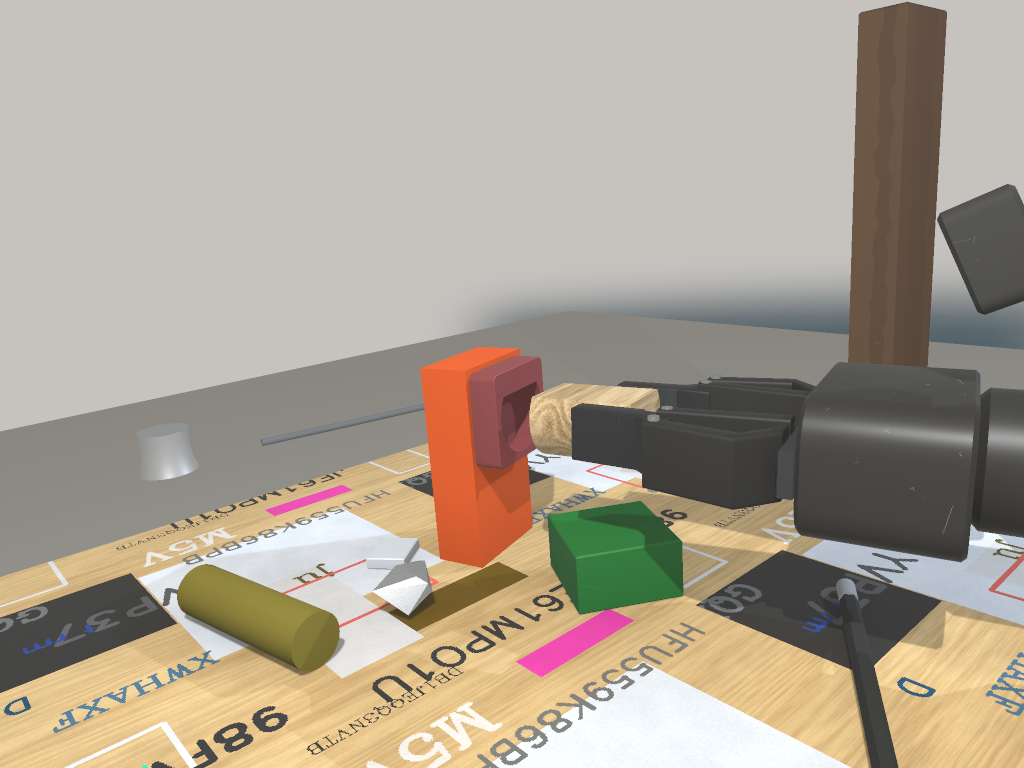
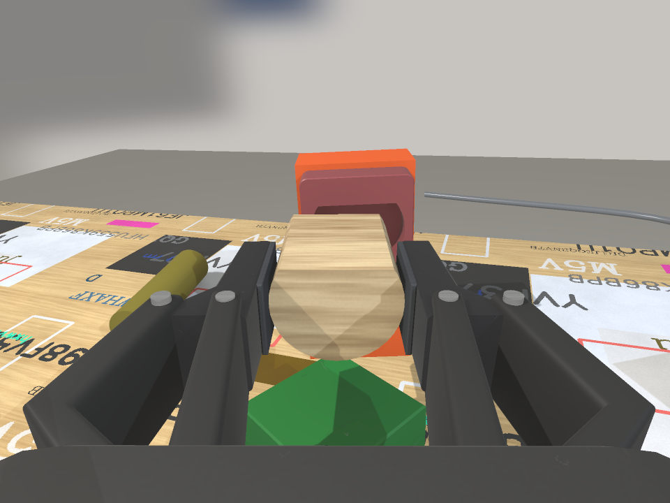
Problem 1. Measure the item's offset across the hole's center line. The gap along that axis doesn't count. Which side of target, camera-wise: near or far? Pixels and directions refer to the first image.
Near.
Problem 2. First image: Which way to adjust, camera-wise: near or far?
Far.
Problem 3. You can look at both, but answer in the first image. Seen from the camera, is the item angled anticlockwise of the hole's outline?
No
